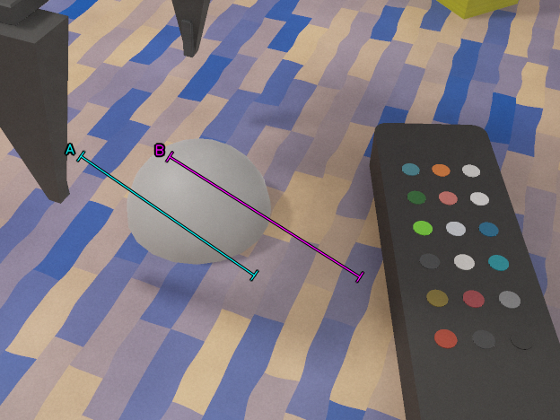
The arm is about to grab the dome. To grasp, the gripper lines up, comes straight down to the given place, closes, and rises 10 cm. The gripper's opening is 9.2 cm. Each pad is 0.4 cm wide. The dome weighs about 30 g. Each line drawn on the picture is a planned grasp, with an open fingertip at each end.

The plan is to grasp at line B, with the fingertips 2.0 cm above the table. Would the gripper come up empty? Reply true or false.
true
